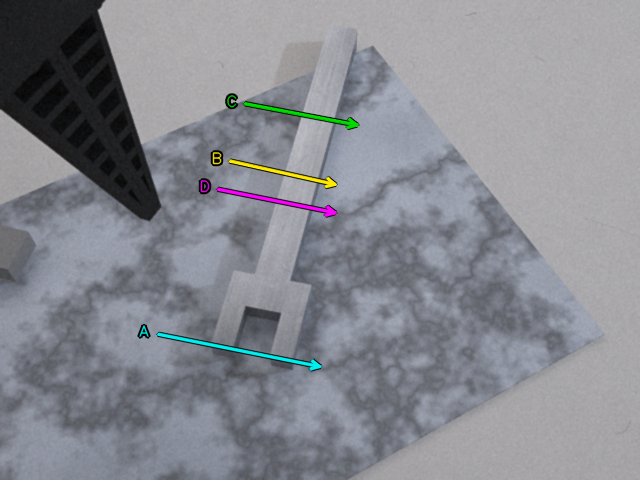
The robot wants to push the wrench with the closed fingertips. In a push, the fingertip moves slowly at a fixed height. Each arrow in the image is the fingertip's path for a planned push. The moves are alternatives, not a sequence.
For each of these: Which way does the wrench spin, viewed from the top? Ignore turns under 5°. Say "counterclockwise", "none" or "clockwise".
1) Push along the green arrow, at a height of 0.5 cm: clockwise
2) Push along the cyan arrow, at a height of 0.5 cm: counterclockwise
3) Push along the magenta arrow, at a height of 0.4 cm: counterclockwise
